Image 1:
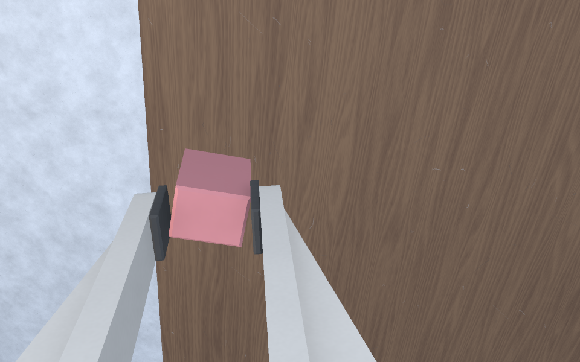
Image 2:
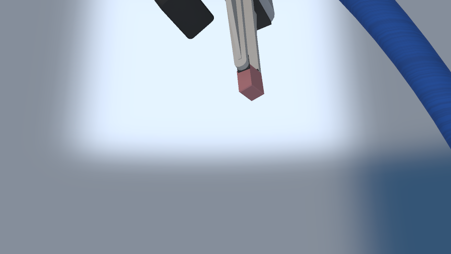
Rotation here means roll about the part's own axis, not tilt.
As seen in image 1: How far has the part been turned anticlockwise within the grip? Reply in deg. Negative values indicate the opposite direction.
-14
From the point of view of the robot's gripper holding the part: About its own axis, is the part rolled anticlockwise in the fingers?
No
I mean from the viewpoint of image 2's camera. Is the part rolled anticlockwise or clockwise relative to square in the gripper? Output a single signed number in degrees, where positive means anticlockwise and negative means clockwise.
14
